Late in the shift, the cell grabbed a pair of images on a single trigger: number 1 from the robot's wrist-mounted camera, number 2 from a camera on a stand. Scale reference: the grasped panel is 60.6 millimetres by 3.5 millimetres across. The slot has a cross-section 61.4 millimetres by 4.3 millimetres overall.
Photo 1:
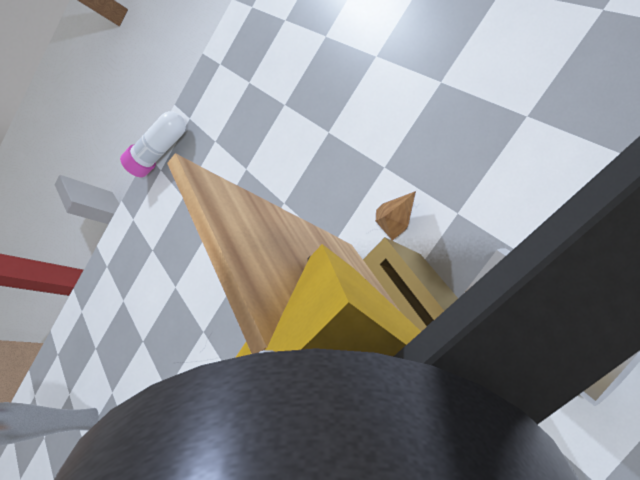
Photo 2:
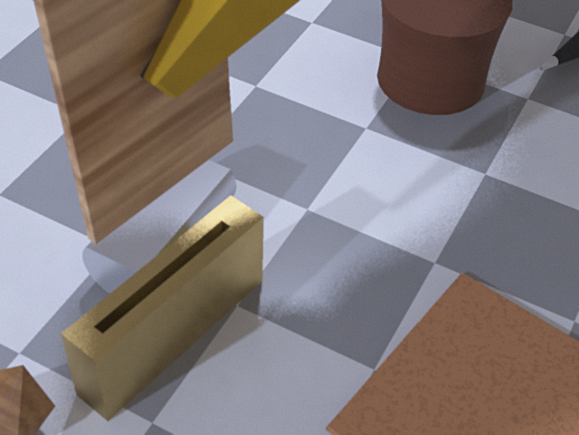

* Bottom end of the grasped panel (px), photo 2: (164, 188)
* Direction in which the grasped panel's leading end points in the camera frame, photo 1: [0.58, 0.28, 0.77]
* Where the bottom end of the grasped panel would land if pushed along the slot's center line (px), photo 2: (171, 260)
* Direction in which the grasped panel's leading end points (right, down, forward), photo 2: [0.01, 0.70, 0.71]
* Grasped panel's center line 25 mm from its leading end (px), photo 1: (353, 292)
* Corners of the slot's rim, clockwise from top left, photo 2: (93, 326), (221, 220), (230, 226), (102, 333)
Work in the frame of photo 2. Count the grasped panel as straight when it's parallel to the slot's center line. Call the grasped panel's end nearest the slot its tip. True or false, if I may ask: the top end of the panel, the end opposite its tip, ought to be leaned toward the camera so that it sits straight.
True
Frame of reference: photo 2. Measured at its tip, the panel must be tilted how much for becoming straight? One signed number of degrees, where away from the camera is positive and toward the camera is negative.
+2.9°
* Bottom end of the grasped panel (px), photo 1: (390, 305)
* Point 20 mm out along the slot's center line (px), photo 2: (161, 235)
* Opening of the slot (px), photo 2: (165, 274)
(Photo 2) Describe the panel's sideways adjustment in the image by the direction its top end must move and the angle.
Right, 1.9°
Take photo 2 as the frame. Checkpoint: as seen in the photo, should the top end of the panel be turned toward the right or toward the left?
right
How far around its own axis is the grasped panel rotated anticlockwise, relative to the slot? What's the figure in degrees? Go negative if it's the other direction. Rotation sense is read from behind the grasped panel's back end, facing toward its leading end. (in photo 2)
-0.4
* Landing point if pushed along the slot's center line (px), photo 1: (433, 317)
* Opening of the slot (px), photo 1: (421, 311)
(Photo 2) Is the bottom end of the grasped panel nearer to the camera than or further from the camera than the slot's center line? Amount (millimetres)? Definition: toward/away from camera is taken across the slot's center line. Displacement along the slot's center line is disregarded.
Further, 5.9 mm
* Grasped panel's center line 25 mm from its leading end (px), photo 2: (156, 127)
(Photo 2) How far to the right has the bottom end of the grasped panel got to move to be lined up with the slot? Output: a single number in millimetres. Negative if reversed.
-2.4
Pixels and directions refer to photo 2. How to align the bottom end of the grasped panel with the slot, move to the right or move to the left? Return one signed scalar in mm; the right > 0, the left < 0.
-2.4
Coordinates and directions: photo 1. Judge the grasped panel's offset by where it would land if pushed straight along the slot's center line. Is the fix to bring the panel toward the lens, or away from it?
Away from the lens, 6.3 mm.
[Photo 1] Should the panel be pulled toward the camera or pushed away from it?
pushed
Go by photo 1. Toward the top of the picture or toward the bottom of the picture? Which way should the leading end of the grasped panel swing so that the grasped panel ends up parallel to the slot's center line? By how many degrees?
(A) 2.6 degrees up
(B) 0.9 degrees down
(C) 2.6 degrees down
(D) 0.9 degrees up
A
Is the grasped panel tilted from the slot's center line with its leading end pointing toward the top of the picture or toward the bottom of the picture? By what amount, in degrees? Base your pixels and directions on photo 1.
Down, 2.6 degrees
